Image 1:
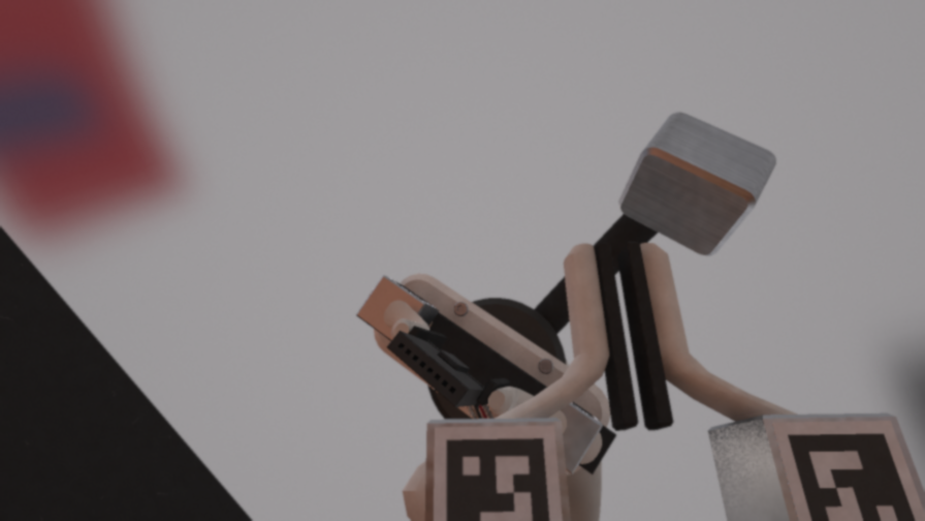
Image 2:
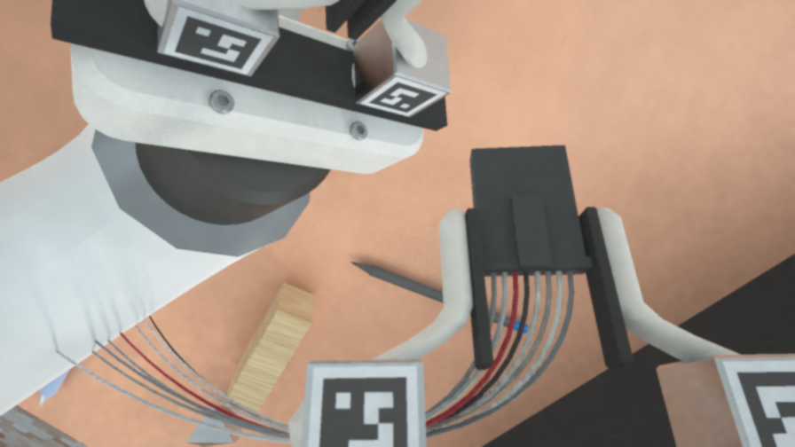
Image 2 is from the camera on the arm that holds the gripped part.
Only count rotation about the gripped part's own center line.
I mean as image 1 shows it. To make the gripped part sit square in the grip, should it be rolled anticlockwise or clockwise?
Anticlockwise

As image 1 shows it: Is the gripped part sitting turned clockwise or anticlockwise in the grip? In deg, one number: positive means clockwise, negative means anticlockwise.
4

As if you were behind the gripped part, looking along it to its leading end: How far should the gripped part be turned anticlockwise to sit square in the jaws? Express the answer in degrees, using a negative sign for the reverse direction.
-4

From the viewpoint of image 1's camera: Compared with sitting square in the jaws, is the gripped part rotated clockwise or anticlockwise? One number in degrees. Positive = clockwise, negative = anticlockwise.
4

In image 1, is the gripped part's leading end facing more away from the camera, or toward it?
Toward

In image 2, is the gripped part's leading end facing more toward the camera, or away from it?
Away
